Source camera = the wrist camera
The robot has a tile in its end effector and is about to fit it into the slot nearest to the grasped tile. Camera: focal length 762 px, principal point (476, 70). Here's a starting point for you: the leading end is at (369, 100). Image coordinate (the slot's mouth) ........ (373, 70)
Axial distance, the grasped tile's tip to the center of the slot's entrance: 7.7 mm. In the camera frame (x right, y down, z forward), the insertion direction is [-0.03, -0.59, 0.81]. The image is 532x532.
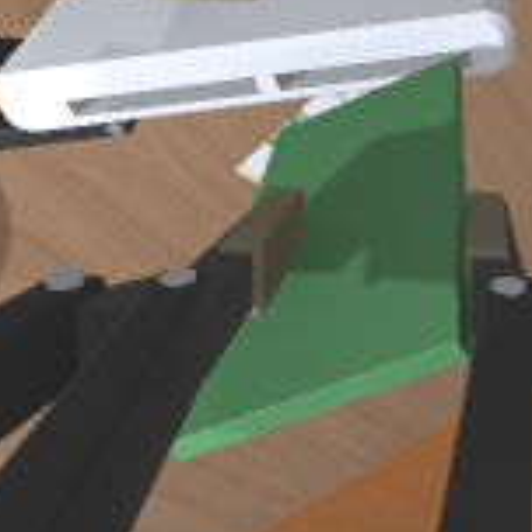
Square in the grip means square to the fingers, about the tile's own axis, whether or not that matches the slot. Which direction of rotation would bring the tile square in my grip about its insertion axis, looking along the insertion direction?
Clockwise
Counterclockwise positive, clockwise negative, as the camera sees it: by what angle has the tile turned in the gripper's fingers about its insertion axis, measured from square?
26°
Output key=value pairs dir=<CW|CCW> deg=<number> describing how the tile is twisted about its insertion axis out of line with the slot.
dir=CCW deg=17
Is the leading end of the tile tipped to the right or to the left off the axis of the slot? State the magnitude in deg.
1° right
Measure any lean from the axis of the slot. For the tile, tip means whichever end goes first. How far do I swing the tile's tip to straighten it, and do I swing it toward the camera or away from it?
8°, toward the camera
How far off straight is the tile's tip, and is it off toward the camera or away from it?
8°, away from the camera
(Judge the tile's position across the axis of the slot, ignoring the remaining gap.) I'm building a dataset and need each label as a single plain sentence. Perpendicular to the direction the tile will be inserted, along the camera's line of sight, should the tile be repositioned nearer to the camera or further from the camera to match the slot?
It should be repositioned nearer to the camera.
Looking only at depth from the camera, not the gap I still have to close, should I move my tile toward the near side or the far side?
Toward the near side.
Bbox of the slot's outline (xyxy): [273, 49, 472, 91]
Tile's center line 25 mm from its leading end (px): (358, 158)
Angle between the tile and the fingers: 19°
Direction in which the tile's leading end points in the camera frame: [-0.03, -0.46, 0.88]
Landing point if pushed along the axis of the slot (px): (371, 81)
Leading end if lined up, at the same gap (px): (370, 89)
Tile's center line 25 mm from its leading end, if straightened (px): (359, 171)
